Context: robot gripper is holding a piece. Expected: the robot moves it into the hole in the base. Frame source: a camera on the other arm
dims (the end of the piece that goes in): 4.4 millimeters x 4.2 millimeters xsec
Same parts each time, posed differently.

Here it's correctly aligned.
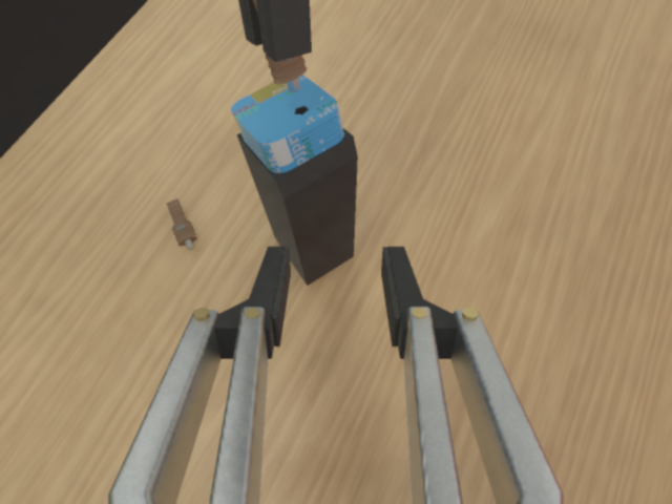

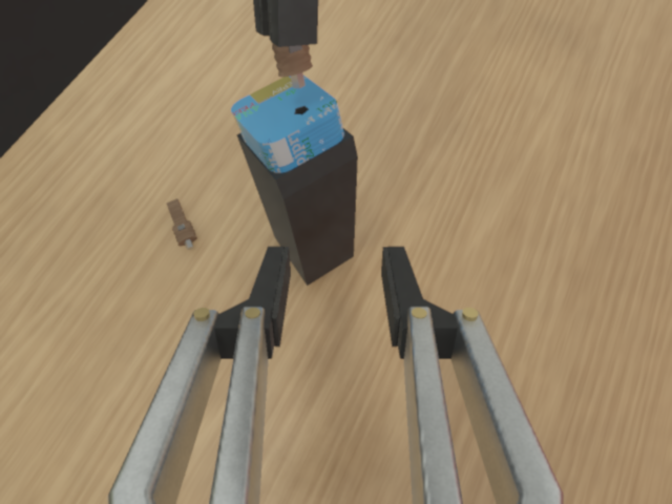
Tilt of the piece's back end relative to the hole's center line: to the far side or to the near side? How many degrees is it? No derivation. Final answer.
8° to the far side

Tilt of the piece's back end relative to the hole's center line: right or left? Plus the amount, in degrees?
5° right
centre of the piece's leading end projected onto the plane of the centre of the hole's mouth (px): (305, 109)
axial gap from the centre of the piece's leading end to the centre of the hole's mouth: 9 mm

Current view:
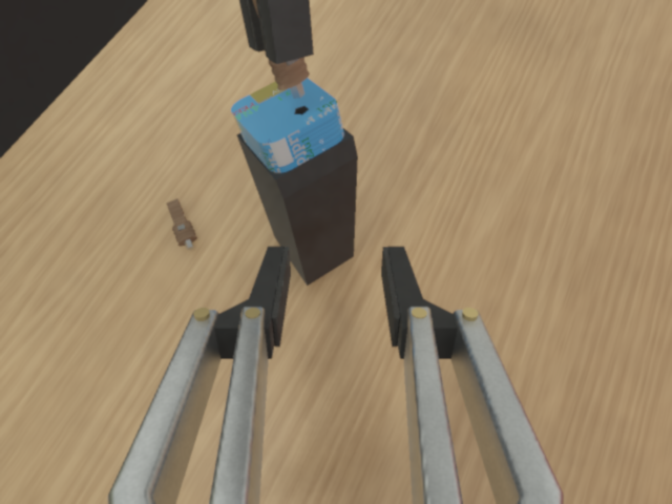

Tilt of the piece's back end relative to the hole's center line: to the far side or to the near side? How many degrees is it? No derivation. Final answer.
5° to the far side

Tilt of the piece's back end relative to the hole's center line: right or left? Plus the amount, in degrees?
2° left
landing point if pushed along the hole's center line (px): (304, 113)
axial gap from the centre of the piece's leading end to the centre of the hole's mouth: 7 mm

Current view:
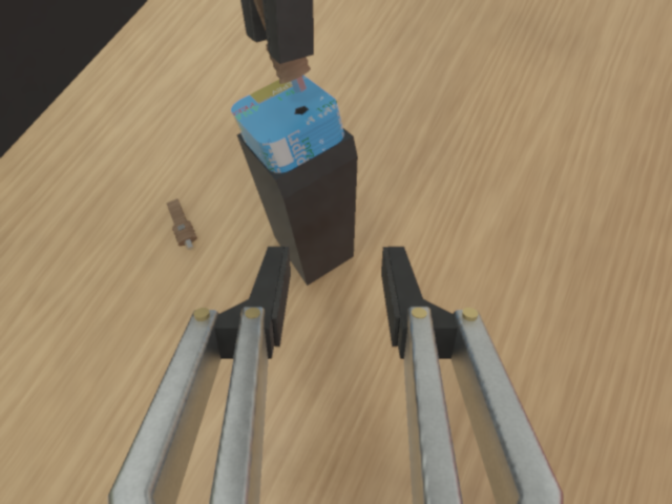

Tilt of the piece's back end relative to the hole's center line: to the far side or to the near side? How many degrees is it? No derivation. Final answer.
12° to the far side

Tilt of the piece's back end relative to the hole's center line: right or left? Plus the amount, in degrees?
4° left
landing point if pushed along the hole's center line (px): (304, 102)
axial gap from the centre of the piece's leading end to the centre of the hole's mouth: 5 mm

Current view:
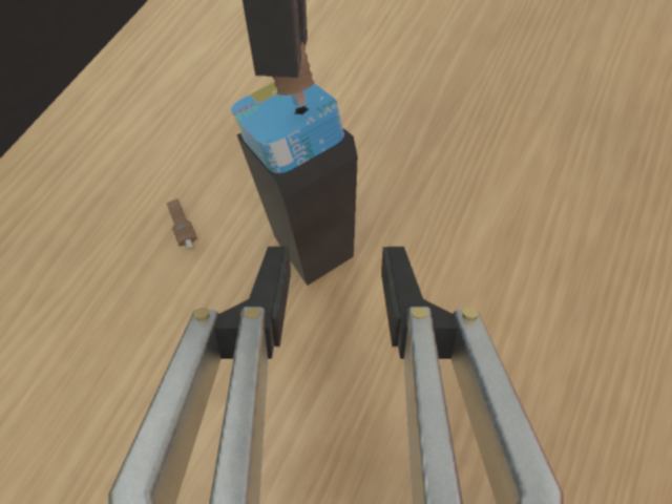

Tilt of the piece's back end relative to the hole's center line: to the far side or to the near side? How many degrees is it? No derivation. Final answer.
3° to the far side

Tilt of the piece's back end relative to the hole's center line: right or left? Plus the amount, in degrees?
1° right
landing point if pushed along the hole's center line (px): (306, 124)
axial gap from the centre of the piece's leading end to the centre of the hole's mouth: 9 mm

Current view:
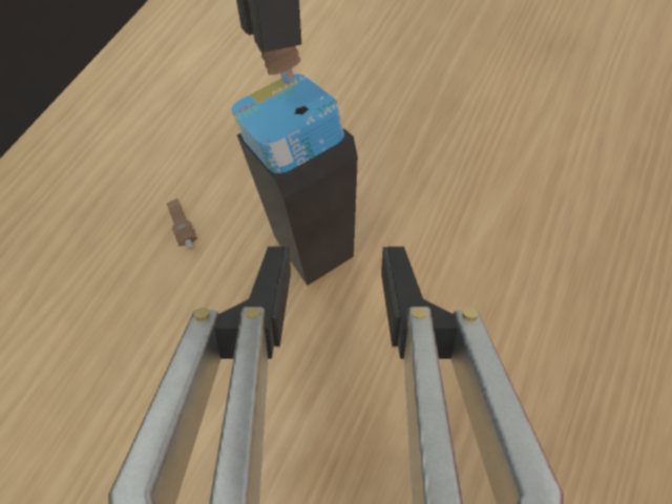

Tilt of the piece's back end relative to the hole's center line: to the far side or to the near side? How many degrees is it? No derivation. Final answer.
2° to the far side

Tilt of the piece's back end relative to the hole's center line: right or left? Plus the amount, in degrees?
1° left
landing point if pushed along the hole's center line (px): (297, 106)
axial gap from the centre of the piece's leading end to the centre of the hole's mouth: 10 mm

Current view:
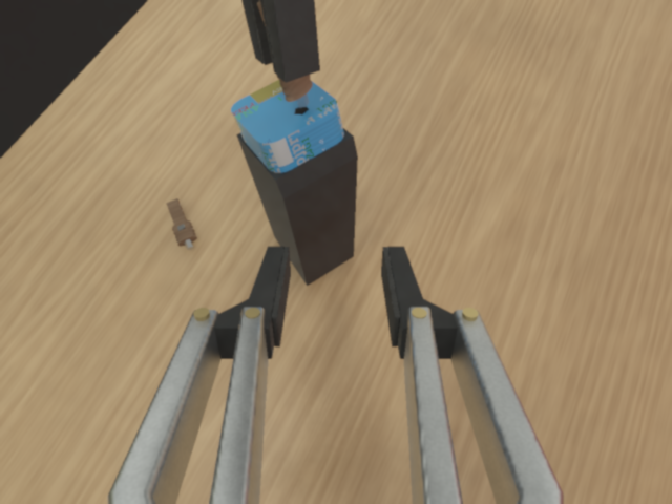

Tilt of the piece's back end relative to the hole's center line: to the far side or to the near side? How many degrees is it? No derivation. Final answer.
1° to the near side

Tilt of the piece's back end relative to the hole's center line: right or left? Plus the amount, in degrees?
1° left
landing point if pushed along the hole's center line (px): (304, 108)
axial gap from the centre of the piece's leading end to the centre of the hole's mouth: 2 mm

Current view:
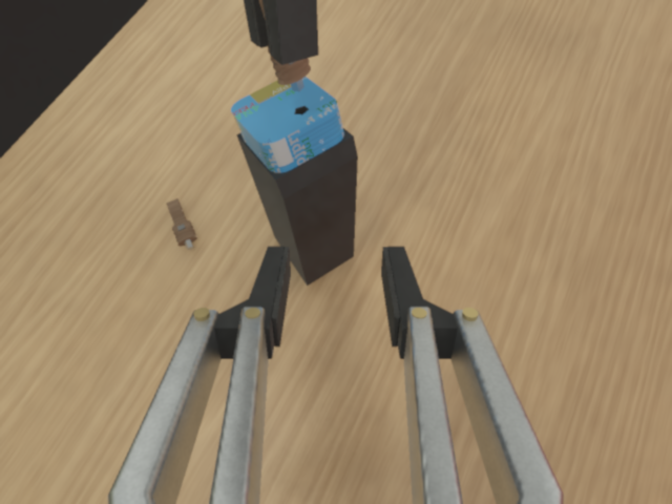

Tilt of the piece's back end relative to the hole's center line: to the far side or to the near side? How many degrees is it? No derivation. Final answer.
8° to the near side

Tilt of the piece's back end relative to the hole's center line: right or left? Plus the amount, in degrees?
1° right
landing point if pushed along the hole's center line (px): (304, 108)
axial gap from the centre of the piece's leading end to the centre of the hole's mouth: 8 mm
